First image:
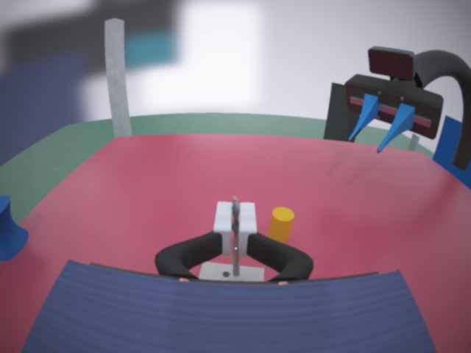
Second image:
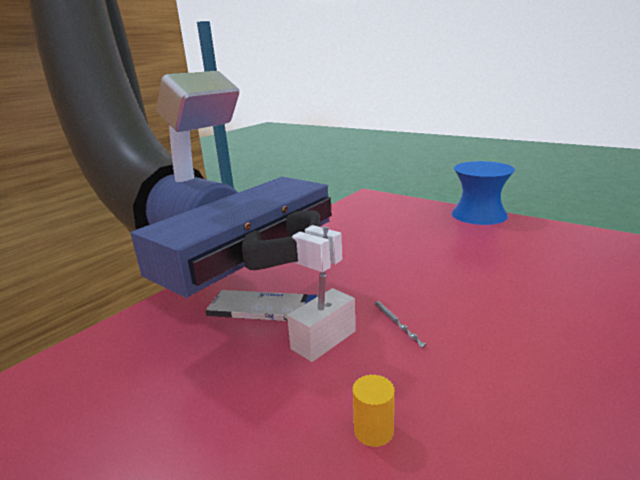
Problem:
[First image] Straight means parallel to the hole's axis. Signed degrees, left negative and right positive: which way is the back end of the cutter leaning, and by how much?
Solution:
-2°
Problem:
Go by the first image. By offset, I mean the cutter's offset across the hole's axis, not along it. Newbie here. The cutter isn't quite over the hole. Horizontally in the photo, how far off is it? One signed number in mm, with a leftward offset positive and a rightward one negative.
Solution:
-6.7 mm
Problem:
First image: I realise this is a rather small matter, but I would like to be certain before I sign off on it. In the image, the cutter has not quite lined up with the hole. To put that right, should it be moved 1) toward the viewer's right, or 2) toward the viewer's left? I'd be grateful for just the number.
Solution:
2
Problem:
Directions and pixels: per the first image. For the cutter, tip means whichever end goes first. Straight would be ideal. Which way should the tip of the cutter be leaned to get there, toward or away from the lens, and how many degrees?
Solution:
Away from the lens, 6°
